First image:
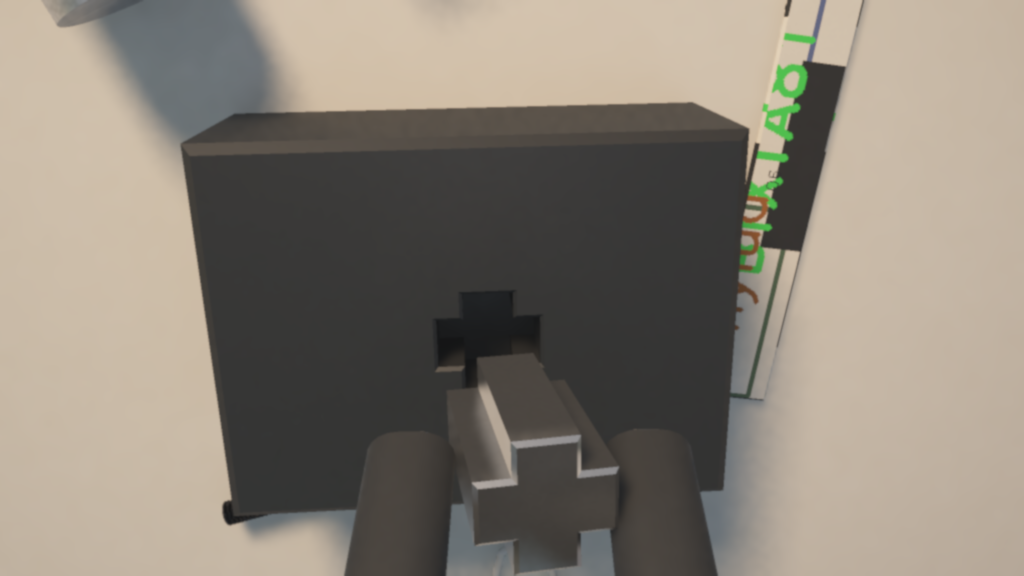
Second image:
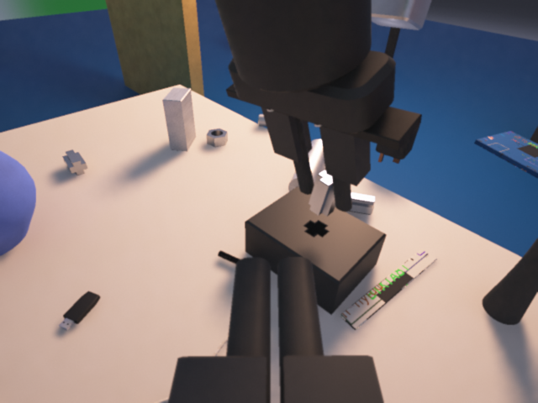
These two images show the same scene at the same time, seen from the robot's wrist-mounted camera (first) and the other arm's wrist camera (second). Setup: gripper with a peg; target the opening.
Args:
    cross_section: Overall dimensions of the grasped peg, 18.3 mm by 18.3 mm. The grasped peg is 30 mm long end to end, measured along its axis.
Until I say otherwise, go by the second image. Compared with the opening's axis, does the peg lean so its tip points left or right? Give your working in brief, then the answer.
Tip at (320, 208)
30 mm back along its center line: (331, 178)
If it were straight, that would be at (325, 176)
The difference has a component of 5.2 px right
At about 1.39 px/mm, that's 5.2 / 1.39 = 3.7 mm
Its rear end leans asin(3.7 / 30) = 7° that way, so its tip points left
Answer: Left
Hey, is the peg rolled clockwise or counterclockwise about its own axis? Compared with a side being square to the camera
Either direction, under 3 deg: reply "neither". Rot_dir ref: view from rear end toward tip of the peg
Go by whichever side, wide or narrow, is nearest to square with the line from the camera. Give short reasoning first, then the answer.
Across its tip, its midline runs from (312, 202) to (329, 214)
Square to the camera, that would run from (310, 204) to (331, 211)
So it's rolled about 24° clockwise
Answer: Clockwise
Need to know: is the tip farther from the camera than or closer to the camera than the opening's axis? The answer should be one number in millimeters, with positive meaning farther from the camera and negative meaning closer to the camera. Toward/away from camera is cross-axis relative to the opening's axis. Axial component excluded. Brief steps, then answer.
The second image: tip at (320, 208), opening at (316, 228)
The first image: tip at (506, 409), opening at (489, 343)
Let g be the gap along the axis, d the offset away from the second image's camera, and s the offset to the right in the second image
s ≈ 0.8 mm
In the second image it looks 16.2 mm out along the axis: 0.74 g + 0.68 d = 16.2
In the first image it looks 10.4 mm out along the axis: 0.39 g - 0.83 d - 0.41 s = 10.4
Solving: g = 23.6 mm, d = -1.8 mm
Answer: -1.8
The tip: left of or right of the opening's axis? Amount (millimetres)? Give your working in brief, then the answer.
Tip at (320, 208), opening at (316, 228)
Gap along the axis ≈ 23.8 mm
Pushed straight in, it lands at (317, 230)
Its miss has a component of 1.0 px right
Scale that way ≈ 1.22 px/mm
Offset = 1.0 / 1.22 = 0.8 mm
Answer: Right, 0.8 mm
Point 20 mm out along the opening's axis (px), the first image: (493, 391)
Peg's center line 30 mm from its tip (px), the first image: (547, 507)
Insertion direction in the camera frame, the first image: [-0.07, -0.33, 0.94]
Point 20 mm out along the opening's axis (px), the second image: (319, 210)
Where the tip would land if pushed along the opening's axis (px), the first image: (498, 349)
